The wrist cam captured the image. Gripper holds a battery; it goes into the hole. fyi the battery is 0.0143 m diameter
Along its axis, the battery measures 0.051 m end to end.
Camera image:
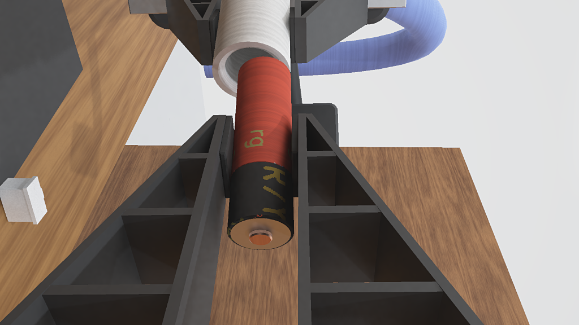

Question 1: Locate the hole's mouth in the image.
(251, 72)
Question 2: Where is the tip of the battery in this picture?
(264, 76)
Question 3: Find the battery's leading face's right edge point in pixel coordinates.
(290, 77)
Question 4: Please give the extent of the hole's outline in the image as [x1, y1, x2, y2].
[224, 51, 277, 92]
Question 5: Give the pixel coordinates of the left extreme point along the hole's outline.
(224, 70)
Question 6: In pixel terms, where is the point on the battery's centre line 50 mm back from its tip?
(260, 234)
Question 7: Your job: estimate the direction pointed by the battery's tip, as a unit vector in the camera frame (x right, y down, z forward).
[-0.01, -0.78, 0.63]
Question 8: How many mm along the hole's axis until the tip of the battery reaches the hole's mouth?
2 mm
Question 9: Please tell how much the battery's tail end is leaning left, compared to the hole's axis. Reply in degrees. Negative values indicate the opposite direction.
-1
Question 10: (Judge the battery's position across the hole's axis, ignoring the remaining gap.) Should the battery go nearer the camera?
No
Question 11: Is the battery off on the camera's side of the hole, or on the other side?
the camera's side
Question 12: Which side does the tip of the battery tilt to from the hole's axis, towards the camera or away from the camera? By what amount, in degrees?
0 degrees
